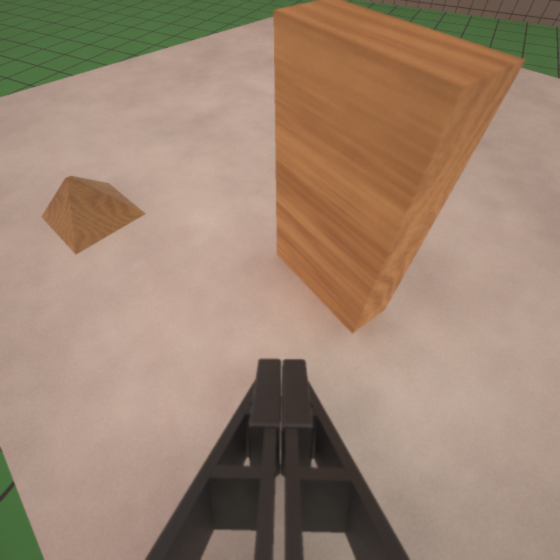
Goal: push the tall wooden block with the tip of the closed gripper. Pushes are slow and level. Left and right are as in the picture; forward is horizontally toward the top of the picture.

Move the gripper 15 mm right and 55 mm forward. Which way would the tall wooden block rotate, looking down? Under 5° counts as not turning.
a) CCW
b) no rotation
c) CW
c

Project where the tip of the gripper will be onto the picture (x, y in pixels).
(313, 259)

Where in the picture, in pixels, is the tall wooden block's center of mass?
(344, 201)

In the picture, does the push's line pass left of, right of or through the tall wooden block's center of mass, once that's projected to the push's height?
Left of it
